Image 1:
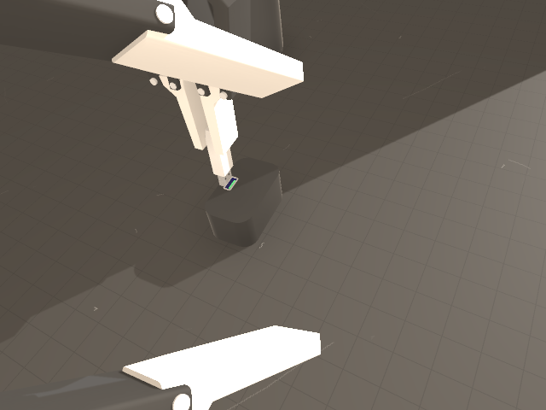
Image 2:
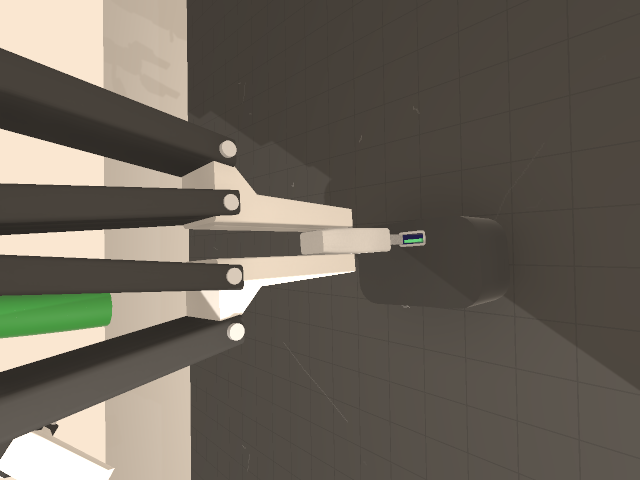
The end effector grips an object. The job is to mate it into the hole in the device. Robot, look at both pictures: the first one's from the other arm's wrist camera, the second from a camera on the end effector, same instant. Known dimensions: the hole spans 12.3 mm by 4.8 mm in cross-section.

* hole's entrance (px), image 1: (230, 183)
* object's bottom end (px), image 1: (225, 180)
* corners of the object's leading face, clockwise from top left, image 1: (227, 175), (232, 176), (224, 186), (219, 185)
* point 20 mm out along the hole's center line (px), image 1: (226, 165)
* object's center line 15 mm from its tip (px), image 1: (222, 166)
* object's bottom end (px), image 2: (392, 240)
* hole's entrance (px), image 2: (411, 238)
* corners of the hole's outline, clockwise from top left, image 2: (400, 234), (422, 232), (423, 242), (401, 244)
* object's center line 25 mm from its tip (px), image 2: (358, 241)
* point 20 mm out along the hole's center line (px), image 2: (386, 238)
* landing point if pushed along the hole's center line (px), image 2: (402, 240)
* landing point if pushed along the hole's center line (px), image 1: (227, 188)
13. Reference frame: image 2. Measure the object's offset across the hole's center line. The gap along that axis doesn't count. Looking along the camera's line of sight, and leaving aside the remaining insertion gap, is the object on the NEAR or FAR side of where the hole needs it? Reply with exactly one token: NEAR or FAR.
FAR
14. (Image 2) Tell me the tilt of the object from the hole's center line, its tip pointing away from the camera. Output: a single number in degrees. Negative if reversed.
2
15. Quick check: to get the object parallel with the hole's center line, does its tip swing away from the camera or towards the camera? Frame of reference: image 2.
towards
